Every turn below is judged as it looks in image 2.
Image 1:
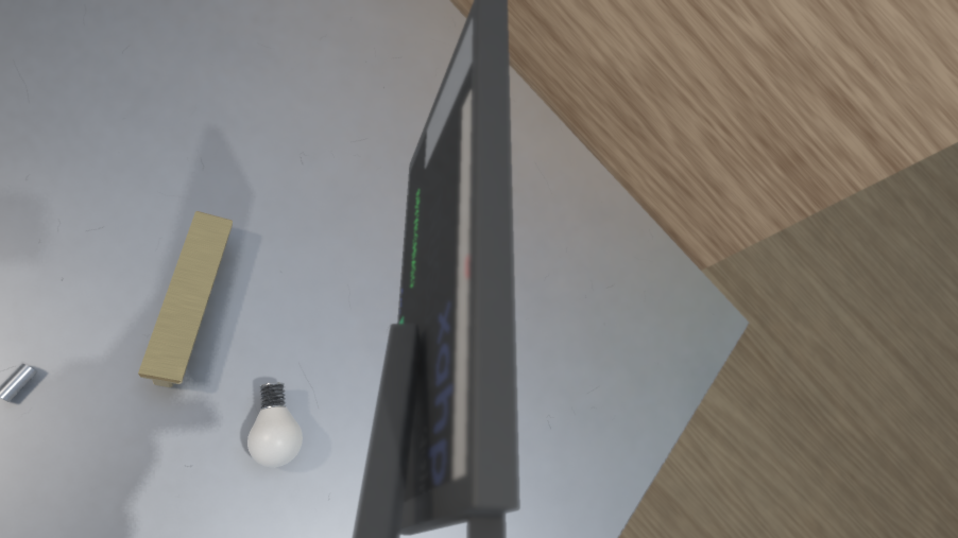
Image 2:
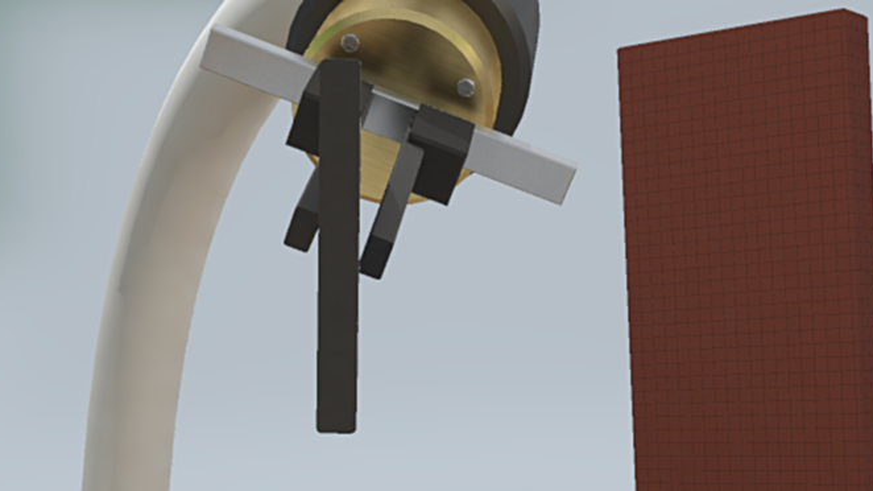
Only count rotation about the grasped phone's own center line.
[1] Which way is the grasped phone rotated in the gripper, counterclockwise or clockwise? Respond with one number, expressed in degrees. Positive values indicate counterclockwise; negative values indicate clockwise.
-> 20
